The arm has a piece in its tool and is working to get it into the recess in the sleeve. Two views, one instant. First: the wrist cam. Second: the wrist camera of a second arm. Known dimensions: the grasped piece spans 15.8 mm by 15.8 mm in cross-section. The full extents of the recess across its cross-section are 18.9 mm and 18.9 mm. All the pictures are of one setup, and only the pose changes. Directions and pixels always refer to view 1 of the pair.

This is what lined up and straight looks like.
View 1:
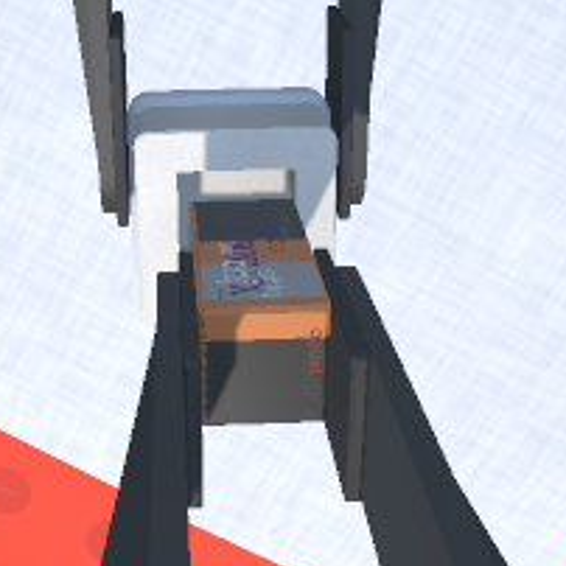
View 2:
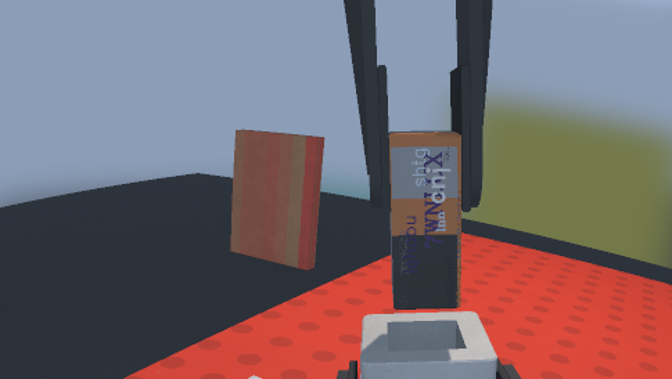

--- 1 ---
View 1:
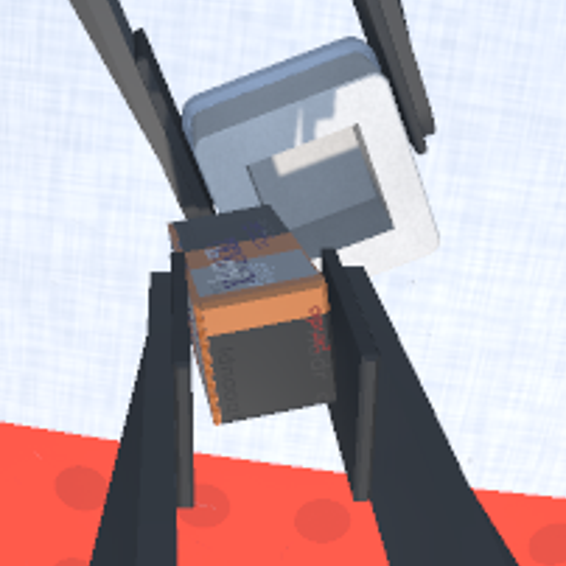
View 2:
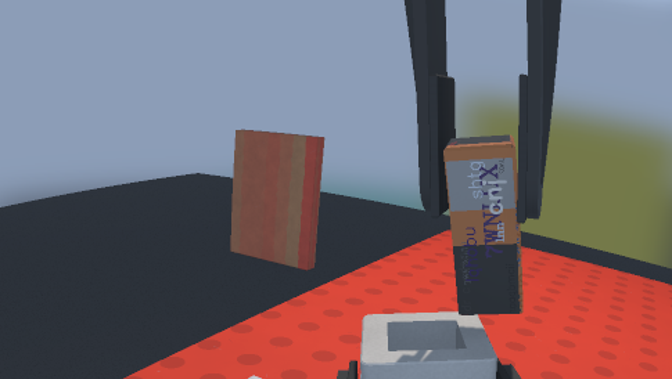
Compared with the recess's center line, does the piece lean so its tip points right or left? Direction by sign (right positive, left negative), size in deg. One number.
-5.5
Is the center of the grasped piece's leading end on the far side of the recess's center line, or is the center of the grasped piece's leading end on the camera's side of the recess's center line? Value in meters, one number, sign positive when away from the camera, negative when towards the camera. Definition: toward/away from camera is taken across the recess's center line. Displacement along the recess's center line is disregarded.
0.0026
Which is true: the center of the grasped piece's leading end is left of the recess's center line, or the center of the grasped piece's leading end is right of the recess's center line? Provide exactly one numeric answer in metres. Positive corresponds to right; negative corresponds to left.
-0.0171
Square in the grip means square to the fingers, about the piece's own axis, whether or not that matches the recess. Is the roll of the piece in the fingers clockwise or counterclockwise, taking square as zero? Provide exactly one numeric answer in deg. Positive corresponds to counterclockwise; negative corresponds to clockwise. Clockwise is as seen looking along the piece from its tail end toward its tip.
8.2
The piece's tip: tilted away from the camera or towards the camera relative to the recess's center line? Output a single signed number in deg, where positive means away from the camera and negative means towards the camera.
4.9
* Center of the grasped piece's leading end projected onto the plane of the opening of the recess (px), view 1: [222, 243]
